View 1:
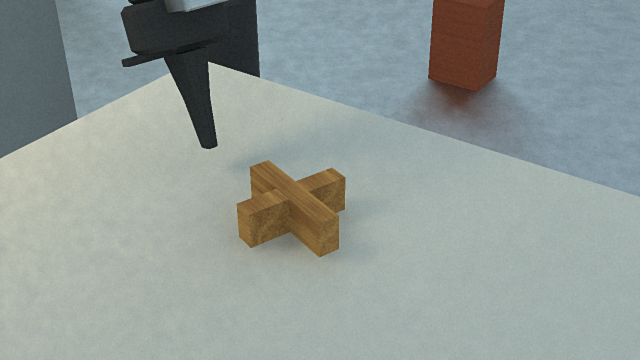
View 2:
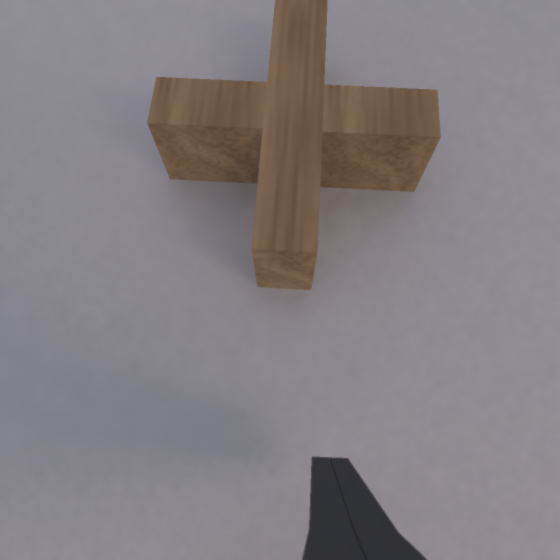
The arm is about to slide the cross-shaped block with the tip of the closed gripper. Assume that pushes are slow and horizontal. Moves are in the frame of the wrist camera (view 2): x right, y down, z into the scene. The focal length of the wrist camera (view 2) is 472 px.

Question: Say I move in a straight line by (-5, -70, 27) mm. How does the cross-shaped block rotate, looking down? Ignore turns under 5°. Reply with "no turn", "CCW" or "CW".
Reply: no turn

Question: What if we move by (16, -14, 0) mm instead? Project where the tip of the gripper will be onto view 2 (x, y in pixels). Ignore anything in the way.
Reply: (395, 424)
